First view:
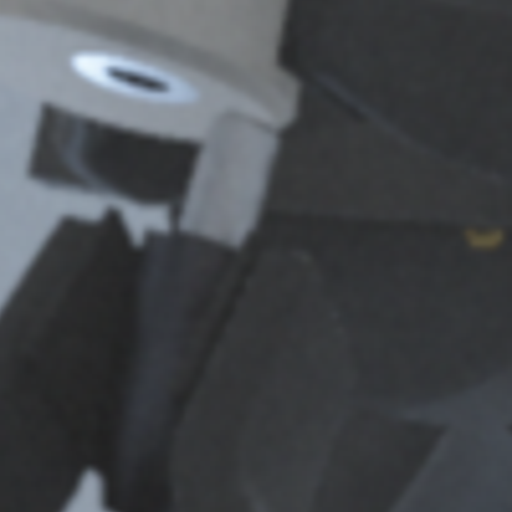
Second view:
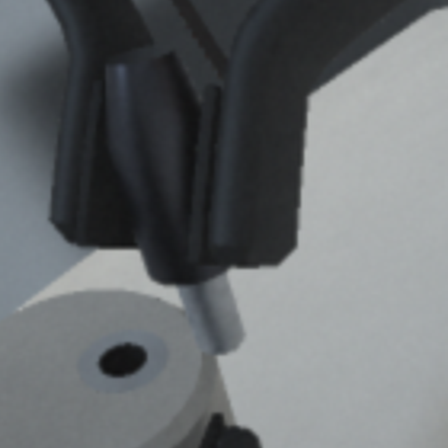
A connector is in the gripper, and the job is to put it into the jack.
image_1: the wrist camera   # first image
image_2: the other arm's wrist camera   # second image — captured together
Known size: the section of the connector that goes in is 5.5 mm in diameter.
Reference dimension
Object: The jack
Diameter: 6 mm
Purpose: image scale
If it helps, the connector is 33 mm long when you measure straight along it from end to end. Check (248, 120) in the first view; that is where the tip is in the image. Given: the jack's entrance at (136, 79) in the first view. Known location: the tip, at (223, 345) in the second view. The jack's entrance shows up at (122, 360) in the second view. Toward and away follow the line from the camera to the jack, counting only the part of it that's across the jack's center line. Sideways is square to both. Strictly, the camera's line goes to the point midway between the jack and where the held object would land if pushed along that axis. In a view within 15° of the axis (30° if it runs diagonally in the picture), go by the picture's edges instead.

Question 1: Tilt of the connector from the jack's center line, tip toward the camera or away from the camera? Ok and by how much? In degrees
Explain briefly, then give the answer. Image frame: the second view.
If it were straight, the connector would be seen about 50° from end-on
It's seen about 56° from end-on
Its rear end leans 56 - 50 = 6° away from the camera, so its tip points toward the camera
Answer: 6° toward

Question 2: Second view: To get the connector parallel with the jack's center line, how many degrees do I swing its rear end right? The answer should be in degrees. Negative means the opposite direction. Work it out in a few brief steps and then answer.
Tip at (223, 345)
30 mm back along its center line: (146, 81)
If it were straight, that would be at (167, 86)
The difference has a component of 17.9 px left
At about 10.64 px/mm, that's 17.9 / 10.64 = 1.7 mm
Its rear end leans asin(1.7 / 30) = 3° that way, so its tip points right
Answer: 3
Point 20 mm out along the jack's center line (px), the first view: (95, 312)
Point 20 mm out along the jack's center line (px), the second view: (74, 210)
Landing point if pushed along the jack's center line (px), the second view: (229, 365)
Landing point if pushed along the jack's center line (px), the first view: (254, 84)

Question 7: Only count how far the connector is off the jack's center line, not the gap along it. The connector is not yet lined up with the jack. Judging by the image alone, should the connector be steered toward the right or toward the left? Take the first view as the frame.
Toward the left
